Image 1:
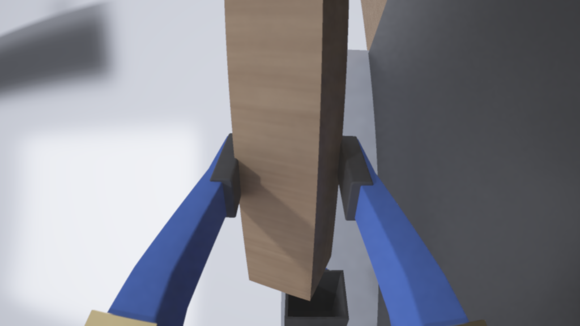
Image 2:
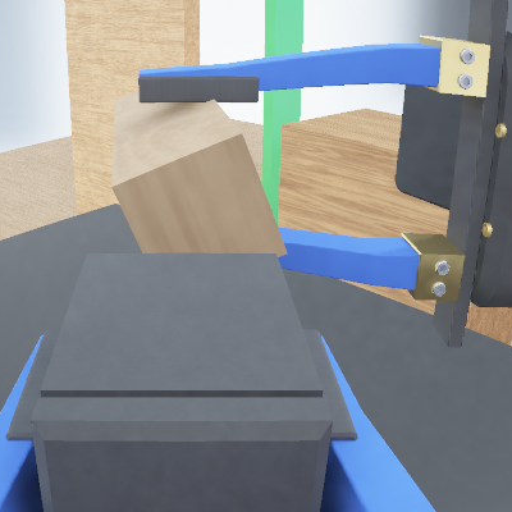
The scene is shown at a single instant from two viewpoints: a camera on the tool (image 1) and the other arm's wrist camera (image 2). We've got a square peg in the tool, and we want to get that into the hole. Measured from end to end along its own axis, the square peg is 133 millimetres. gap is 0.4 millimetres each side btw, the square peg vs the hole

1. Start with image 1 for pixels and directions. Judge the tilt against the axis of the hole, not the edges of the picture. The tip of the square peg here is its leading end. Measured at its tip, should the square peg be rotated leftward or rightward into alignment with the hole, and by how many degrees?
Leftward, 1.6°
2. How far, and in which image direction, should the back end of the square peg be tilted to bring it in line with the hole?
1.6° to the right
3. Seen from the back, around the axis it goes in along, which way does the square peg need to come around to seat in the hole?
Counterclockwise
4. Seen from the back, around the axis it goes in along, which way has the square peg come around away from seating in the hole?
Clockwise
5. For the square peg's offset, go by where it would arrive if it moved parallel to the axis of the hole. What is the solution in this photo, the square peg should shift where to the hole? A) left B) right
B
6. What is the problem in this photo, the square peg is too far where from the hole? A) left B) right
A
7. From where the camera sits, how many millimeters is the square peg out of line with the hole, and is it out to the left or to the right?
14.9 mm, to the left
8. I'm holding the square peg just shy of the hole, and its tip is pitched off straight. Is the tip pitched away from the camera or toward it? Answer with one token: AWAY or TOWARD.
TOWARD
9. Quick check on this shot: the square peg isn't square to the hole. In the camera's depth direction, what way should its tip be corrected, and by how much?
Away from the camera, 4.6°
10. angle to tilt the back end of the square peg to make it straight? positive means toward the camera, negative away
+4.6°
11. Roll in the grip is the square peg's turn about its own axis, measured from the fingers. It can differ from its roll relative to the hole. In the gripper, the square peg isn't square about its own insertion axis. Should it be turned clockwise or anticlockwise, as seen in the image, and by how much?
anticlockwise, 22.3°
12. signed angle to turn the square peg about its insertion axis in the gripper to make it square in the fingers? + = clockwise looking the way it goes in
-22.3°
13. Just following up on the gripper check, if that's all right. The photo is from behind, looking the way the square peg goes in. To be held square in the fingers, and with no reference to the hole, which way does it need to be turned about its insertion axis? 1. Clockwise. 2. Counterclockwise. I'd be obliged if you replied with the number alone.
2
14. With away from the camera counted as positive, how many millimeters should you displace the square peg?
6.3 mm
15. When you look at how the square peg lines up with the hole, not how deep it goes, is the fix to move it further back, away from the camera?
Yes
